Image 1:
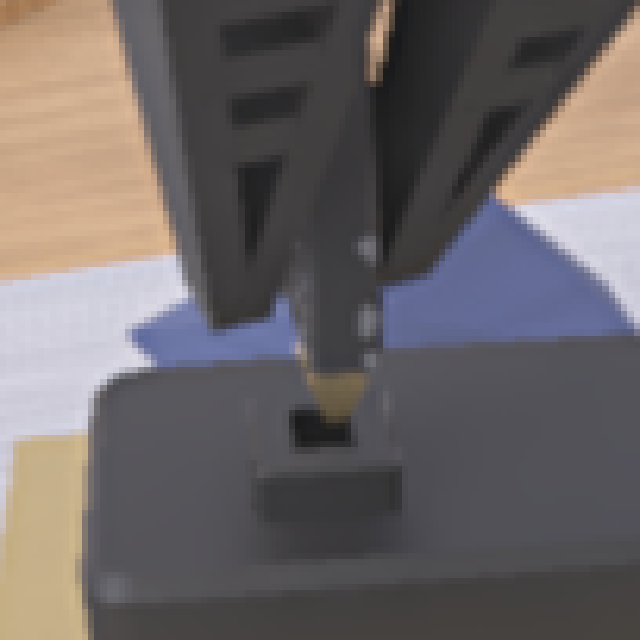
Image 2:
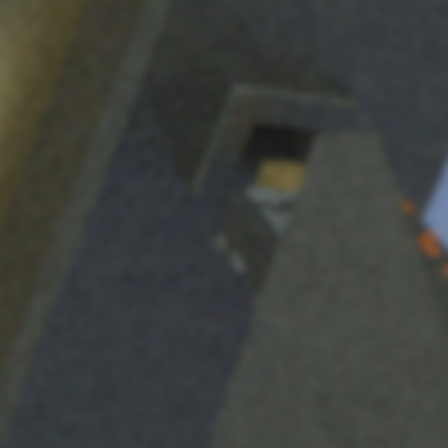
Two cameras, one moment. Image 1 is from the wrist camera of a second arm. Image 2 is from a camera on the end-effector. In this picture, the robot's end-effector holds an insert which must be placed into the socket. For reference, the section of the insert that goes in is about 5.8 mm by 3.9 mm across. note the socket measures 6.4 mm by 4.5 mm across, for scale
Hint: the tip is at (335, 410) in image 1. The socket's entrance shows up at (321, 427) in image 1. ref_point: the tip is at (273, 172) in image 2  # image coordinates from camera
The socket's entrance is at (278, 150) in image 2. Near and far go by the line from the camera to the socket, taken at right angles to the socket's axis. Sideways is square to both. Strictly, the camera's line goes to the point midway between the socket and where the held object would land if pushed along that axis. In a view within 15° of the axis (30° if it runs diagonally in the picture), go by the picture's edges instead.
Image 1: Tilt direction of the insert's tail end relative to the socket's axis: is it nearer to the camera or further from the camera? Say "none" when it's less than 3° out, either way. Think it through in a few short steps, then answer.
Tip at (335, 410)
10 mm back along its center line: (328, 280)
If it were straight, that would be at (328, 280)
The difference has a component of 0.0 px further from the camera
At about 5.88 px/mm, that's 0.0 / 5.88 = 0.0 mm
Its tail end leans asin(0.0 / 10) = 0° that way
Answer: none
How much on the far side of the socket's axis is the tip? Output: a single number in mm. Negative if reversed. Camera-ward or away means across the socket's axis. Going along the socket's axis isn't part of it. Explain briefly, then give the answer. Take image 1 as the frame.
Image 1: tip at (335, 410), socket at (321, 427)
Image 2: tip at (273, 172), socket at (278, 150)
Let g be the gap along the axis, d the offset away from image 1's camera, and s the offset to the right in image 1
s ≈ 1.0 mm
In image 1 it looks 1.1 mm out along the axis: 0.88 g + 0.47 d = 1.1
In image 2 it looks -1.3 mm across the axis (right is positive): 0.54 d - 0.84 s = -1.3
Solving: g = 1.7 mm, d = -0.9 mm
Answer: -0.9
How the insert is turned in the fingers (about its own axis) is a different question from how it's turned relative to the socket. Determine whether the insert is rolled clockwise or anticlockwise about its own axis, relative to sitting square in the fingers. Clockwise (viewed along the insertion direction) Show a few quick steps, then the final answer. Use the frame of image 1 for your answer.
Across its tip, its midline runs from (323, 411) to (347, 409)
Square in the fingers, that would run from (324, 413) to (345, 407)
So it's rolled about 20° clockwise
Answer: clockwise
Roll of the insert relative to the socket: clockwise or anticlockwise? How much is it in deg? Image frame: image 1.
anticlockwise, 5°
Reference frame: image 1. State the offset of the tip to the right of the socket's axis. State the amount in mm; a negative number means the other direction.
1.0
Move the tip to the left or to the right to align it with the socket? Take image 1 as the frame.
left
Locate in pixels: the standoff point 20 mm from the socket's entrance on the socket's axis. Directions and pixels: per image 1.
(306, 162)
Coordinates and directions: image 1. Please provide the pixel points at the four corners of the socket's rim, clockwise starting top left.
(287, 409), (349, 404), (356, 446), (292, 451)
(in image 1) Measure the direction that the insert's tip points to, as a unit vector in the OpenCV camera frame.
[0.03, 0.85, 0.52]
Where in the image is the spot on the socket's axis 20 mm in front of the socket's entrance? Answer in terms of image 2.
(400, 299)
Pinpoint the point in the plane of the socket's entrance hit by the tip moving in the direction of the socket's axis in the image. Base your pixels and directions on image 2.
(264, 160)
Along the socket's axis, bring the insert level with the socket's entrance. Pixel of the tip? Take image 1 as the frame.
(336, 432)
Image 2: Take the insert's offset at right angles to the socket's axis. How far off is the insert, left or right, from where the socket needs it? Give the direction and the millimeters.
1.3 mm left
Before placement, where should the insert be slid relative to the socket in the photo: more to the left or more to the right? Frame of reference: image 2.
It should be slid more to the right.
